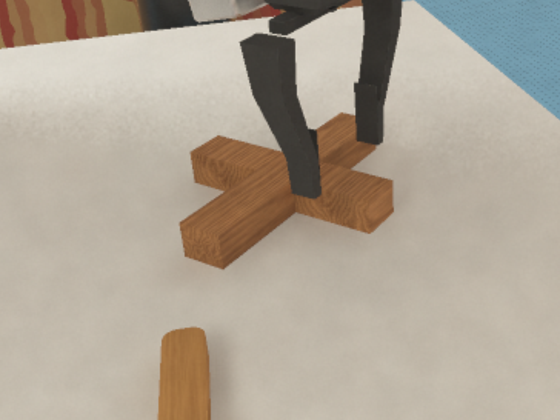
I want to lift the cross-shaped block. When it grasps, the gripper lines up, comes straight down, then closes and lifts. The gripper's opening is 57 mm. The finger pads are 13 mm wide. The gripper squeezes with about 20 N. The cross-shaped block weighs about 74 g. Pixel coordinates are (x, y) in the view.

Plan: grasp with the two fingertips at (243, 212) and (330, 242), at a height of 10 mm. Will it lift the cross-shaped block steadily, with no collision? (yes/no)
no
